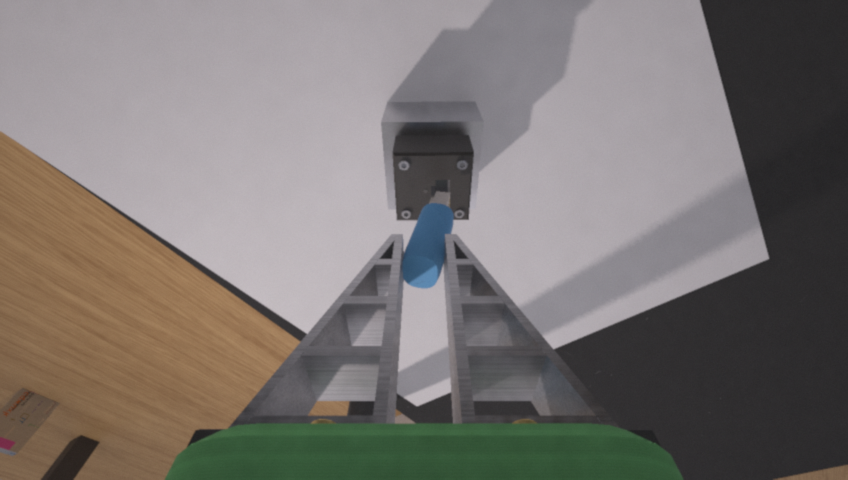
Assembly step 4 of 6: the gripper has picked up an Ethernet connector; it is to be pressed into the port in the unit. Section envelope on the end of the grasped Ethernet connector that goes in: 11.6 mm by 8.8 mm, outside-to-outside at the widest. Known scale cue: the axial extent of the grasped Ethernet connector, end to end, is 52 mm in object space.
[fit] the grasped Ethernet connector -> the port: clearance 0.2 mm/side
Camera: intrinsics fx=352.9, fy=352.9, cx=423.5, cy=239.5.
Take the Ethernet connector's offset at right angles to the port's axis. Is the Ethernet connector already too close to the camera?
Yes
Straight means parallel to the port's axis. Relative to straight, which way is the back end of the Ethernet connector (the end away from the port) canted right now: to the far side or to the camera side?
Camera side
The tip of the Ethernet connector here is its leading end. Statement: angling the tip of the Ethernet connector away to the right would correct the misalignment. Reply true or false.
false
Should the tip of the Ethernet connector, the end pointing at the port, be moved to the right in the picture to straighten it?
No
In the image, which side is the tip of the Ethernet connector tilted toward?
Right
